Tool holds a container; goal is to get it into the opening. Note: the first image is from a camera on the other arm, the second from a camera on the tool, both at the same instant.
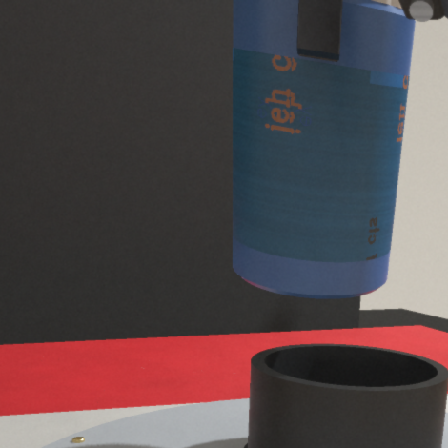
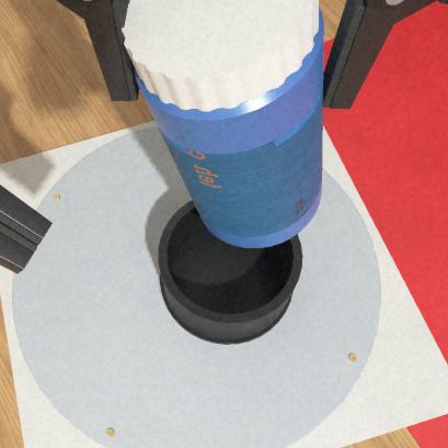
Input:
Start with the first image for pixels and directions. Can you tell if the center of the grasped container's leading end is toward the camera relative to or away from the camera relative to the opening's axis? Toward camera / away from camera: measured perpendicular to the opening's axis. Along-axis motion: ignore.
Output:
away
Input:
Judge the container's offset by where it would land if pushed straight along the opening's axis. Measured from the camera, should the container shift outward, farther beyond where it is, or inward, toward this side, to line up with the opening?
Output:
Inward
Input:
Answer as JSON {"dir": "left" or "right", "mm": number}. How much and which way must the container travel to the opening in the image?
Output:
{"dir": "right", "mm": 17}
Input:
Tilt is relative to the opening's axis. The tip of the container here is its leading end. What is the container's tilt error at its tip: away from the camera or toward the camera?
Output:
The tip is off by 12° away from the camera.
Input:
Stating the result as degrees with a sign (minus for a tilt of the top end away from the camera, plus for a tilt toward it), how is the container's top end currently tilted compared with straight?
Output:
+12°
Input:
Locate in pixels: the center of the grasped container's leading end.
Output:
(311, 274)
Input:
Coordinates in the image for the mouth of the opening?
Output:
(352, 363)
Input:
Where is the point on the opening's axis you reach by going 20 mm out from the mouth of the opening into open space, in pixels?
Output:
(356, 311)
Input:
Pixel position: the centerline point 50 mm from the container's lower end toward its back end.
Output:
(319, 134)
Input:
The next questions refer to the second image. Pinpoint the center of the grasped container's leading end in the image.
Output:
(257, 194)
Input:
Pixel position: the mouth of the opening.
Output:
(229, 253)
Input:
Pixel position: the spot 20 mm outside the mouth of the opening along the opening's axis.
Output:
(231, 236)
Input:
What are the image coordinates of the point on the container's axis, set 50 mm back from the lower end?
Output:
(242, 125)
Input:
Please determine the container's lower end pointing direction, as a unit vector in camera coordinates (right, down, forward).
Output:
[0.28, 0.38, 0.88]
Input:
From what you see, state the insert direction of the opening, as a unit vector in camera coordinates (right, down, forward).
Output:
[0.07, 0.37, 0.93]
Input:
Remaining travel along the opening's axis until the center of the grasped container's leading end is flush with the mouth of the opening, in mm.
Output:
31 mm
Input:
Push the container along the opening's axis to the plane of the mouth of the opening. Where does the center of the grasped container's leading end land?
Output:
(251, 224)
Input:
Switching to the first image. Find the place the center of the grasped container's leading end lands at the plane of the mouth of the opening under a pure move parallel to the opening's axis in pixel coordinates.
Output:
(307, 355)
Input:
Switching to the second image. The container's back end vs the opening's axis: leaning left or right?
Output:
left
